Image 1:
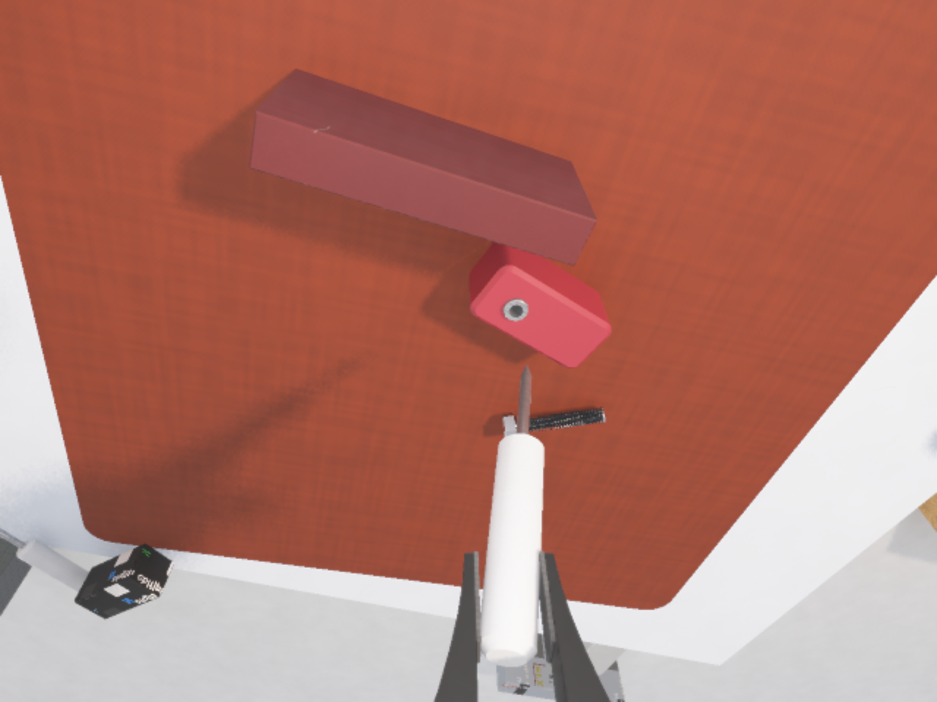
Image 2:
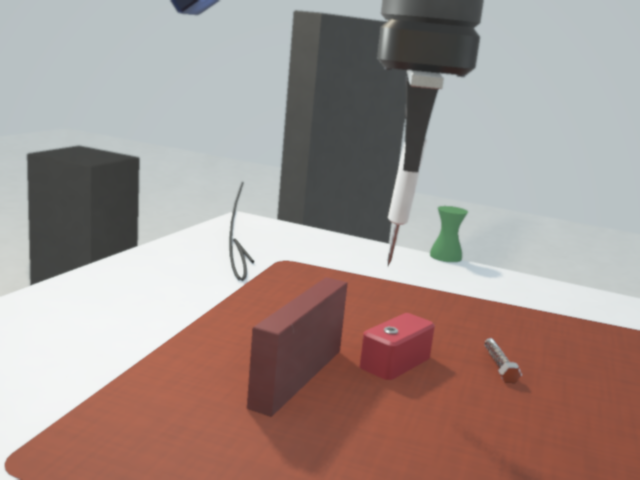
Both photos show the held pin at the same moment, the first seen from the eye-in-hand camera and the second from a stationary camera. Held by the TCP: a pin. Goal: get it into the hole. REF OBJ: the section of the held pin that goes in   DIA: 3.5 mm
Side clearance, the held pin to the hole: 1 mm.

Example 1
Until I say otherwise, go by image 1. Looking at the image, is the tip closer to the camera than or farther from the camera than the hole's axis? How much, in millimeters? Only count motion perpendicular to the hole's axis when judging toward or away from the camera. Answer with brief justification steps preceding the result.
Image 1: tip at (526,365), hole at (516,311)
Image 2: tip at (387,267), hole at (391,329)
Let g be the gap along the axis, d the offset away from image 1's camera, and s the offset to the right in image 1
s ≈ 0.9 mm
In image 1 it looks 17.2 mm out along the axis: 0.55 g + 0.83 d = 17.2
In image 2 it looks 38.3 mm out along the axis: 0.92 g + 0.09 d + 0.38 s = 38.3
Solving: g = 42.0 mm, d = -7.1 mm
=> Closer, 7.1 mm

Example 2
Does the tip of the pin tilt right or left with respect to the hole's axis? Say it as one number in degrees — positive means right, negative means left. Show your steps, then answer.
Tip at (526,365)
50 mm back along its center line: (517,500)
If it were straight, that would be at (546,491)
The difference has a component of 30.2 px left
At about 4.06 px/mm, that's 30.2 / 4.06 = 7.4 mm
Its tail end leans asin(7.4 / 50) = 9° that way, so its tip points right
=> 9

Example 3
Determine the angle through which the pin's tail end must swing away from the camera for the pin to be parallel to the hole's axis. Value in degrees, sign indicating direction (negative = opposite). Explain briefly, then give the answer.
If it were straight, the pin would be seen about 39° from end-on
It's seen about 42° from end-on
Its tail end leans 42 - 39 = 3° farther from the camera, so its tip points closer to the camera
=> -3
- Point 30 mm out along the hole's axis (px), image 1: (523,360)
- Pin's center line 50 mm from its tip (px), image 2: (403,194)
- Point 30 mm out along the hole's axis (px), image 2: (396,286)
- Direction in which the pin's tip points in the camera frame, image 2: [-0.16, 0.89, 0.42]
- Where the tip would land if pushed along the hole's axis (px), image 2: (379,328)
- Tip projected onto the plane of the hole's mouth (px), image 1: (515,294)

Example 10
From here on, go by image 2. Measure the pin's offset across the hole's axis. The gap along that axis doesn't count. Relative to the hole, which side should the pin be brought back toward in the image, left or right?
Right

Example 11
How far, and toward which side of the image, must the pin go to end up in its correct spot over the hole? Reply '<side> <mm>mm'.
right 7.3mm
